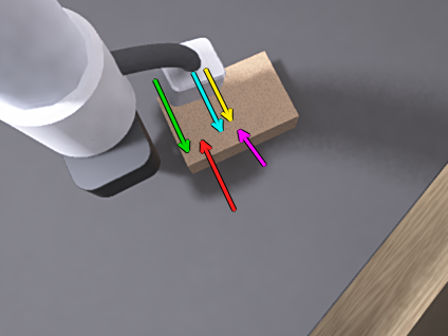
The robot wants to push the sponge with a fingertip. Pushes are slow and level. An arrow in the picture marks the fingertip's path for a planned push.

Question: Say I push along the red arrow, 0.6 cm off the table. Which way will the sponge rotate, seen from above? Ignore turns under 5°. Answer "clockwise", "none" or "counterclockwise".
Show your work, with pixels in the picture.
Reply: The push goes from (234, 209) to (202, 142).
In the picture, it goes mostly up.
The center of mass is at (228, 113).
The push's line passes left of the center of mass.
Pushing up, left of the center of mass, turns it clockwise.
Answer: clockwise
